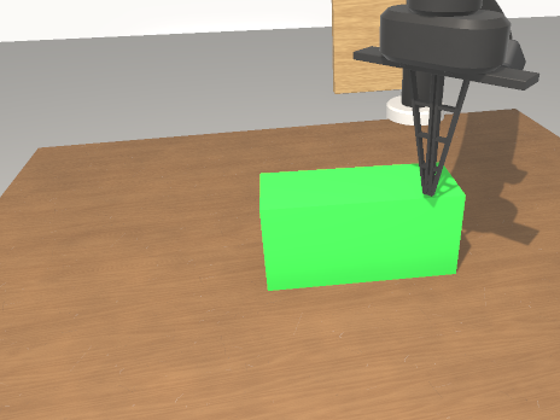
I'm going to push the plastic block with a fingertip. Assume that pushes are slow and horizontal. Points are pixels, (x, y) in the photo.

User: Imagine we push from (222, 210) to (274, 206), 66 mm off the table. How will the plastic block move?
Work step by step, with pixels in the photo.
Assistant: In the photo, it goes mostly right.
The center of mass is at (358, 223). Projected to the push's height, it's at (358, 196).
The push's line passes through the center of mass.
Pushing right, through the center of mass, slides it with almost no turn.
Answer: It slides along with almost no turn.
